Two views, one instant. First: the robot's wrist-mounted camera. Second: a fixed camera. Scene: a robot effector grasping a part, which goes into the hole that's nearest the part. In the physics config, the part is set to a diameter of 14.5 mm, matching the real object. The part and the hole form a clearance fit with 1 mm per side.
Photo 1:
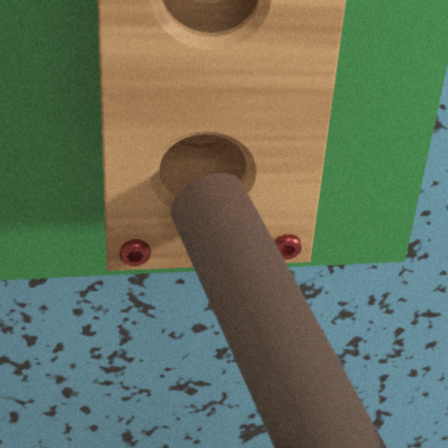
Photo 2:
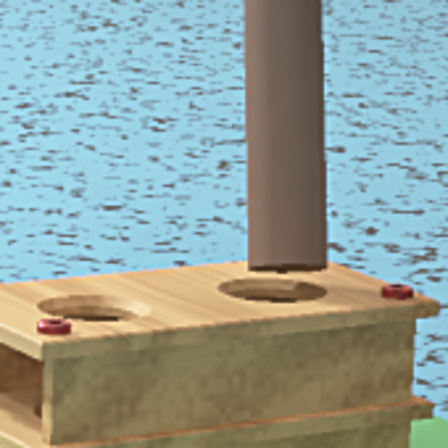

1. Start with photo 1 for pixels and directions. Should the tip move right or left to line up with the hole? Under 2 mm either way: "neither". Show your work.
Tip at (207, 201), hole at (203, 174)
Gap along the axis ≈ 3.5 mm
Pushed straight in, it lands at (207, 190)
Its miss has a component of 2.4 px right
Scale that way ≈ 5.35 px/mm
Offset = 2.4 / 5.35 = 0.4 mm
=> neither

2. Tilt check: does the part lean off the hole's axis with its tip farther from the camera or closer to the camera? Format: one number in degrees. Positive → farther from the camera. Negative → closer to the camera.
-9

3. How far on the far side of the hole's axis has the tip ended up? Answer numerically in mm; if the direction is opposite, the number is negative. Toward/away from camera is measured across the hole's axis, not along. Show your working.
Photo 1: tip at (207, 201), hole at (203, 174)
Photo 2: tip at (288, 268), hole at (272, 290)
Let g be the gap along the axis, d the offset away from photo 1's camera, and s the offset to the right in photo 1
s ≈ 0.5 mm
In photo 1 it looks 5.1 mm out along the axis: 0.61 g + 0.79 d = 5.1
In photo 2 it looks 4.0 mm out along the axis: 0.98 g + 0.14 d + 0.17 s = 4.0
Solving: g = 3.5 mm, d = 3.8 mm
=> 3.8

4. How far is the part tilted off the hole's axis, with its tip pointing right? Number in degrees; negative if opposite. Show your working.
Tip at (207, 201)
50 mm back along its center line: (322, 433)
If it were straight, that would be at (221, 432)
The difference has a component of 104.0 px right
At about 7.04 px/mm, that's 104.0 / 7.04 = 14.8 mm
Its back end leans asin(14.8 / 50) = 17° that way, so its tip points left
=> -17
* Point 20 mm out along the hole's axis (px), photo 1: (207, 246)
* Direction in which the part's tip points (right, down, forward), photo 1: [-0.48, -0.61, 0.63]
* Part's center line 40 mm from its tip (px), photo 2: (283, 49)
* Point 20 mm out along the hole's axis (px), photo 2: (277, 180)
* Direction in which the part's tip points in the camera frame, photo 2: [0.02, 0.99, -0.17]
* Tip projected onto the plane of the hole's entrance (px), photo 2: (287, 287)

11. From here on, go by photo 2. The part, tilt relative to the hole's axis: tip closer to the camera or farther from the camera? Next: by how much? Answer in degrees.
Closer, 19°

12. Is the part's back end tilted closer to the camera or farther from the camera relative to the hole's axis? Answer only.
Farther

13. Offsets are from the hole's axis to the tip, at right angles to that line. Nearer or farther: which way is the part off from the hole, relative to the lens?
Farther

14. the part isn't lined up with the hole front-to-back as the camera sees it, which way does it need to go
forward, toward the camera
